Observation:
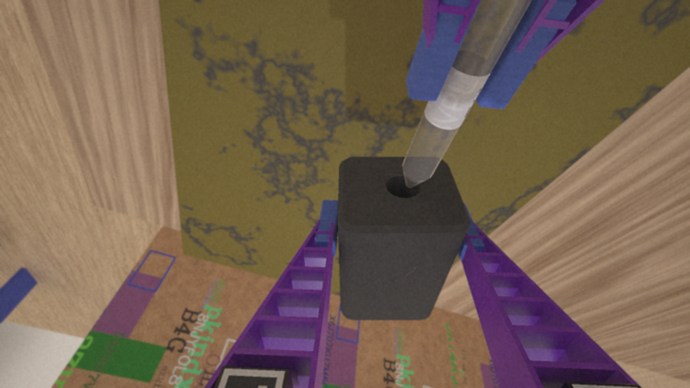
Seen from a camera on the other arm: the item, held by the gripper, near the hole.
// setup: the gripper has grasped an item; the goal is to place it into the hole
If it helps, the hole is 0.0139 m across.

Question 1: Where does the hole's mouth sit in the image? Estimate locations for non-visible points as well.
(403, 185)
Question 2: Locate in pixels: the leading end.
(409, 185)
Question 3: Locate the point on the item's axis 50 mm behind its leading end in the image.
(462, 77)
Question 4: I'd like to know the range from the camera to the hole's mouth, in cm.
13.0 cm
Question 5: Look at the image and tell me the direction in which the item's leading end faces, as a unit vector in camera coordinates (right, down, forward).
[-0.12, 0.57, 0.81]
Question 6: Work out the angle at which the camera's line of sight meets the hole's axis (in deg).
48.6°
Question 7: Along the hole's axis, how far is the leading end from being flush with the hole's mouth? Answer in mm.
2.4 mm
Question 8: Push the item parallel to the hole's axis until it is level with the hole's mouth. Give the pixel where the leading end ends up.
(408, 189)
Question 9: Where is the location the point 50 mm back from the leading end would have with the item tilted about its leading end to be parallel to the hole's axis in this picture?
(433, 60)
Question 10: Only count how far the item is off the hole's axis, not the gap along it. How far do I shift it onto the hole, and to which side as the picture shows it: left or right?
2.5 mm to the left
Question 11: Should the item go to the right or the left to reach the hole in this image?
The left
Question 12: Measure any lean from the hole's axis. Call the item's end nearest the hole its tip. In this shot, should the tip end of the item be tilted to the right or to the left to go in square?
It should be tilted to the right.
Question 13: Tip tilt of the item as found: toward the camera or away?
As found, the tip is tilted 8.7° away from the camera.
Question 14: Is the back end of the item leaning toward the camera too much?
Yes
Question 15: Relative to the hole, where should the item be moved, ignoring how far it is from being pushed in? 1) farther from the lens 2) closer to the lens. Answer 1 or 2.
1
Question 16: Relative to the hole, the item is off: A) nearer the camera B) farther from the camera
A
